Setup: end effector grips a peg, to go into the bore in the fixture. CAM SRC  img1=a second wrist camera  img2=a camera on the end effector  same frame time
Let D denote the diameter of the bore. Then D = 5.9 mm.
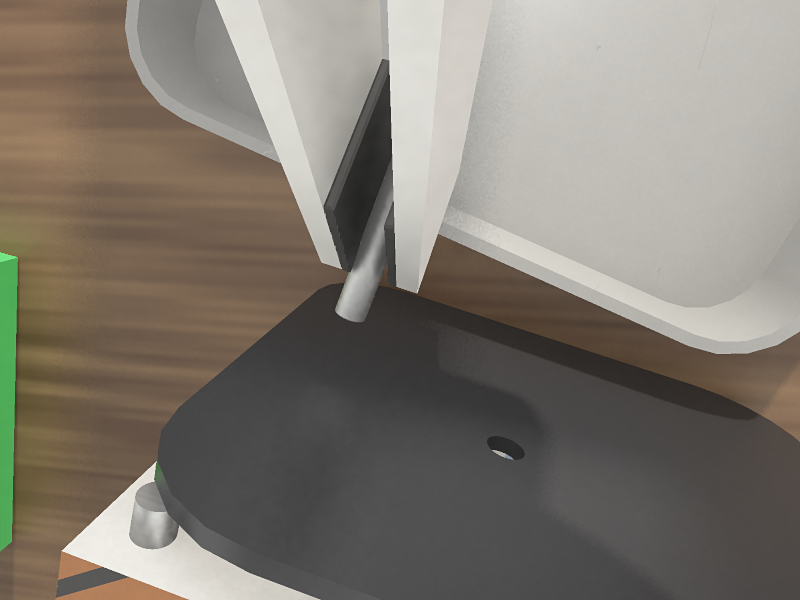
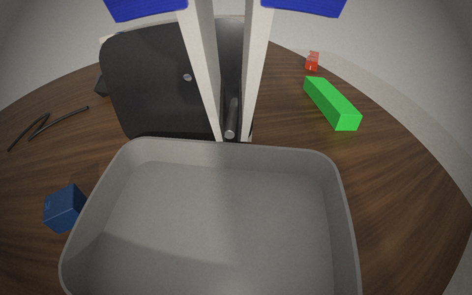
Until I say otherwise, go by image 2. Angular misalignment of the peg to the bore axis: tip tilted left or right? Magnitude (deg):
Right, 4.7°

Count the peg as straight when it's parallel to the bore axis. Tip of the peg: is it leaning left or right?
Right.

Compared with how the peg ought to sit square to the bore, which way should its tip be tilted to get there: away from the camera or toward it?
Away from the camera

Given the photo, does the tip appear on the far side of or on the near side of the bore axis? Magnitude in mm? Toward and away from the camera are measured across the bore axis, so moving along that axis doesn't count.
Far side, 4.2 mm
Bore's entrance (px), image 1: (505, 447)
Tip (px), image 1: (349, 315)
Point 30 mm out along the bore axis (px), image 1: (578, 260)
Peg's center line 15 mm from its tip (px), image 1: (380, 235)
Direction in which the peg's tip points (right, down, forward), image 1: [-0.36, 0.88, 0.30]
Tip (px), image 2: (235, 101)
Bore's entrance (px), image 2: (187, 78)
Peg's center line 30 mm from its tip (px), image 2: (229, 131)
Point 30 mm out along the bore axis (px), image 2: (174, 100)
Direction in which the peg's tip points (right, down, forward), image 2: [0.09, -0.69, 0.72]
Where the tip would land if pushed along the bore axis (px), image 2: (235, 96)
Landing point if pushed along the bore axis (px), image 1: (340, 351)

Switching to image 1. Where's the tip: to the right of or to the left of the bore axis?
Left
